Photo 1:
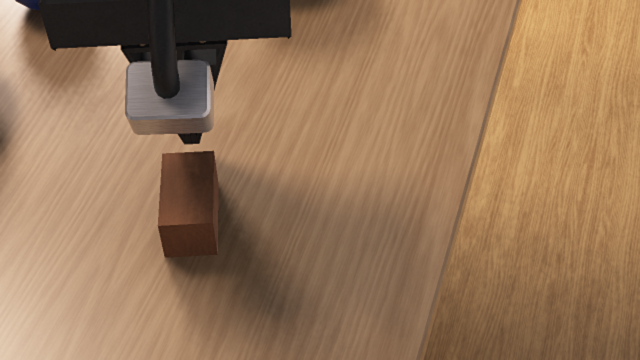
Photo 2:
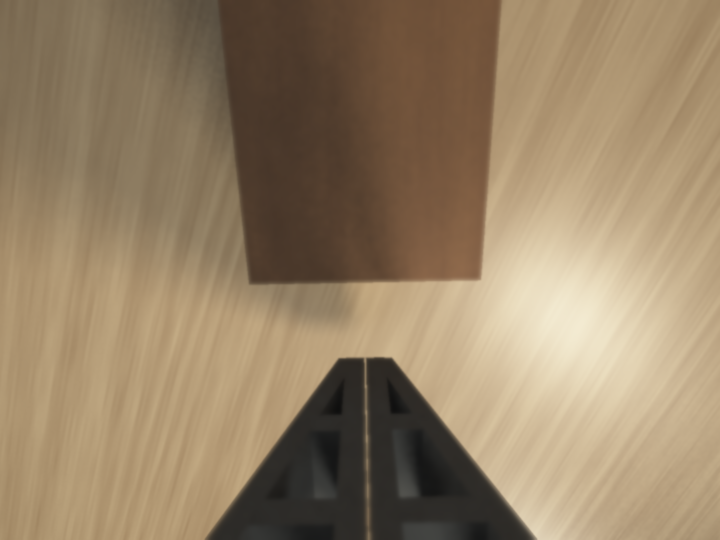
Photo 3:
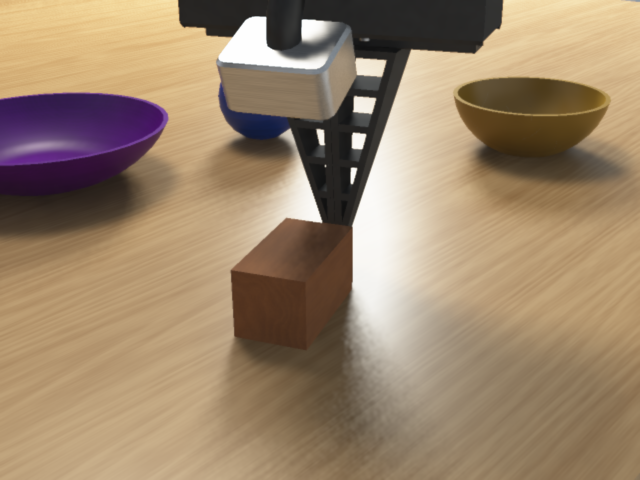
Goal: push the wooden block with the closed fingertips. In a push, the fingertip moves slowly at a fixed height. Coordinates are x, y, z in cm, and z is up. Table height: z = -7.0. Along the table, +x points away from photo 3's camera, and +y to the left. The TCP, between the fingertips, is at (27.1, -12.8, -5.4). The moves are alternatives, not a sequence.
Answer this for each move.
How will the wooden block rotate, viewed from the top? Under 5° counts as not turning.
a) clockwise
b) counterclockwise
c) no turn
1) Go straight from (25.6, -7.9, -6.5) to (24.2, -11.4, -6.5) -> a
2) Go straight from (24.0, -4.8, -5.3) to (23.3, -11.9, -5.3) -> a
